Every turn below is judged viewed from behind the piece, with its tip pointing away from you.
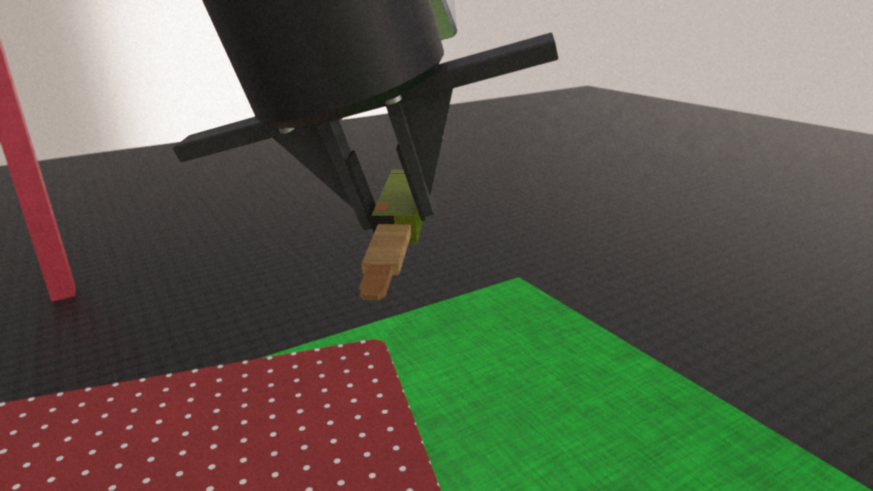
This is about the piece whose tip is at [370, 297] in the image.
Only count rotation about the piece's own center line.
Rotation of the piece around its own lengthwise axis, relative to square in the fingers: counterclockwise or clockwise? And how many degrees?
15 deg counterclockwise
